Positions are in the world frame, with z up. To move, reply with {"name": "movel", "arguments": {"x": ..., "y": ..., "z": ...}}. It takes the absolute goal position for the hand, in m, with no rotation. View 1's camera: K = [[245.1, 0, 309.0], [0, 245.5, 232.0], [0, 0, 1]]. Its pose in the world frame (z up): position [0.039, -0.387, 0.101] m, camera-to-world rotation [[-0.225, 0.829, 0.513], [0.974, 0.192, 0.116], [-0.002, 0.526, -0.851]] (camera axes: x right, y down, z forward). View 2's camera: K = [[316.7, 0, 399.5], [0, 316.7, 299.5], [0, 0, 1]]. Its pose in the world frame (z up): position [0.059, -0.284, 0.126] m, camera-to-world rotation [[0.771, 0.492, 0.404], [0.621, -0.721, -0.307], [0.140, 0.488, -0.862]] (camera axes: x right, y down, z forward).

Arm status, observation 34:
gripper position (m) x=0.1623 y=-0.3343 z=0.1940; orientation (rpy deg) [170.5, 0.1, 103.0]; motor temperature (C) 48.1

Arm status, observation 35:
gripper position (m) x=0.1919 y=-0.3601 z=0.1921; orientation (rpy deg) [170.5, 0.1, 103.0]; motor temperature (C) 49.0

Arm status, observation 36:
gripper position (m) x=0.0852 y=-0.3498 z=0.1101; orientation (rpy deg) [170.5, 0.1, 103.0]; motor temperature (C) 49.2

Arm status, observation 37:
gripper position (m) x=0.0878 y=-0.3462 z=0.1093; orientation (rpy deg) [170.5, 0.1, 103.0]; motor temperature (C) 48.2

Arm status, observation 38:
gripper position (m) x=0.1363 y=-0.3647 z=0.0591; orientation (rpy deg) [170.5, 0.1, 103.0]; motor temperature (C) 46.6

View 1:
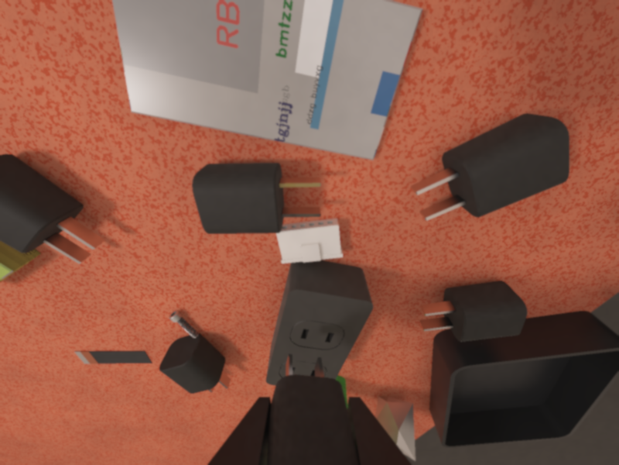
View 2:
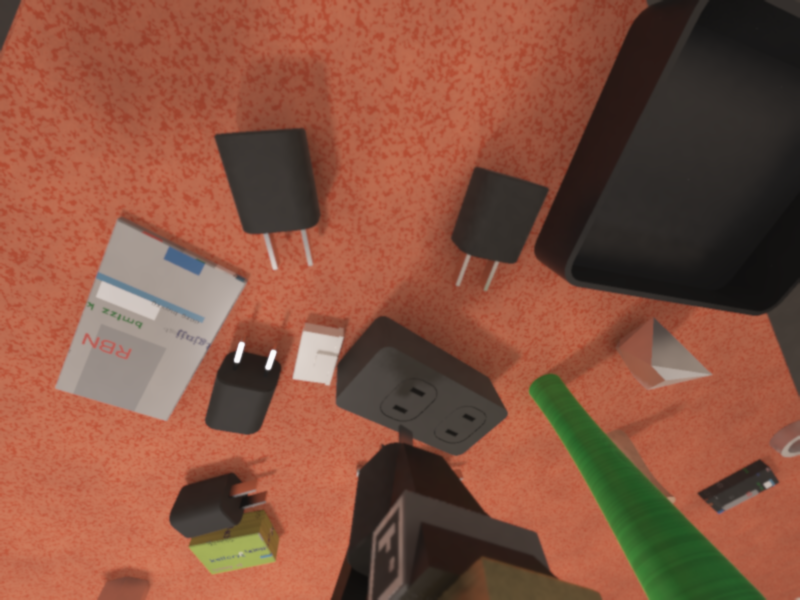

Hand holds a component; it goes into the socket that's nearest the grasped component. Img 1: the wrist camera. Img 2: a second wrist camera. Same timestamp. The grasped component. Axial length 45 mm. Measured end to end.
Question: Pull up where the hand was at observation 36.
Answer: x=0.0852 y=-0.3498 z=0.1101
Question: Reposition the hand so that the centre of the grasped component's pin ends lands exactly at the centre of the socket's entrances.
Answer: {"name": "movel", "arguments": {"x": 0.1407, "y": -0.3571, "z": 0.0429}}
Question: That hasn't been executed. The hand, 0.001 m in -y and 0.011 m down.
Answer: {"name": "movel", "arguments": {"x": 0.1363, "y": -0.3657, "z": 0.0481}}
